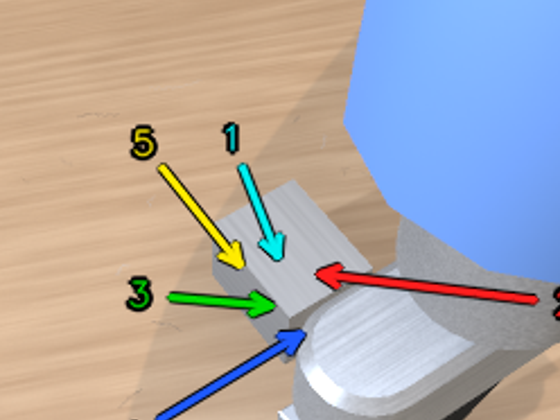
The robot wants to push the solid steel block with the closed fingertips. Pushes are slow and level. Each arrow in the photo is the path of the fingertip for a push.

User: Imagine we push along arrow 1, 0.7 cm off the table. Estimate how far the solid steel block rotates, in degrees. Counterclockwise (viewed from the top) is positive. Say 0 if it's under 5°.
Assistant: 0
